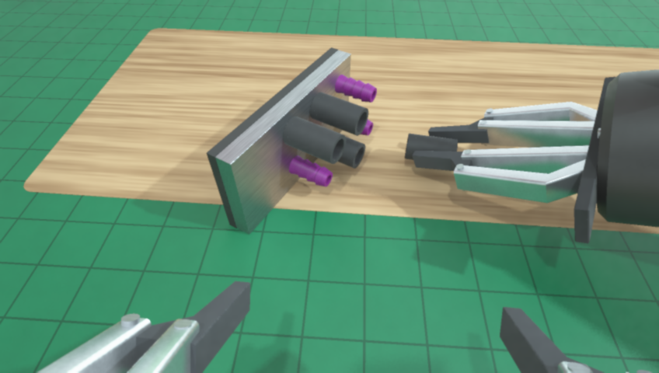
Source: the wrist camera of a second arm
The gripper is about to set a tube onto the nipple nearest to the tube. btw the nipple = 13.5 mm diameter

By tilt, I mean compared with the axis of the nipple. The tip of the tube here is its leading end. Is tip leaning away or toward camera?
toward

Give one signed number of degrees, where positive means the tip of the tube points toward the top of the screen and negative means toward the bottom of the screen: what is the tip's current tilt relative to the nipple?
-13

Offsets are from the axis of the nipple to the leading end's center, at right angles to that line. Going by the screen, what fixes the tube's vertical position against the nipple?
Bring it higher

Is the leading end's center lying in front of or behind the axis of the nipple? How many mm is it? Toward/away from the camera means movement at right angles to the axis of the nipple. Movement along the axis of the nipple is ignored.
Unclear from this view: probably between 8 mm in front and 3 mm behind. A closer look or another angle would help.
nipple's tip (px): (370, 129)
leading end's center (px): (406, 146)
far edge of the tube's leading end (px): (406, 146)
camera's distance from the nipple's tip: 29.8 cm
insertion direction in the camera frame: [-0.86, -0.38, 0.34]
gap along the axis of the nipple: 31 mm
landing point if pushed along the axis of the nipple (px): (368, 131)
